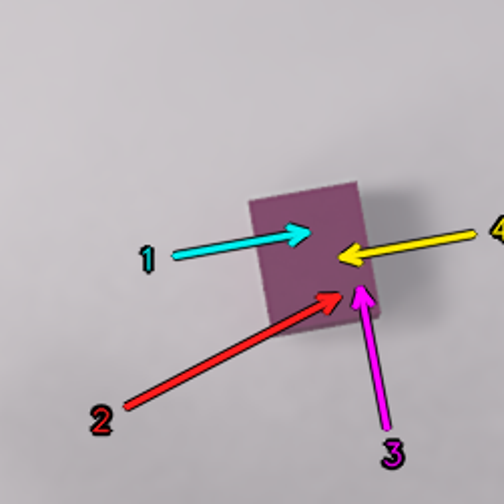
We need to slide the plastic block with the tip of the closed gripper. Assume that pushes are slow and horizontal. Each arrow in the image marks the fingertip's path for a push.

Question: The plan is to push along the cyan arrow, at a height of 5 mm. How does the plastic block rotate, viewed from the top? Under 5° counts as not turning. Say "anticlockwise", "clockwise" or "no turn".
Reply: clockwise

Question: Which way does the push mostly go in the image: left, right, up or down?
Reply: right
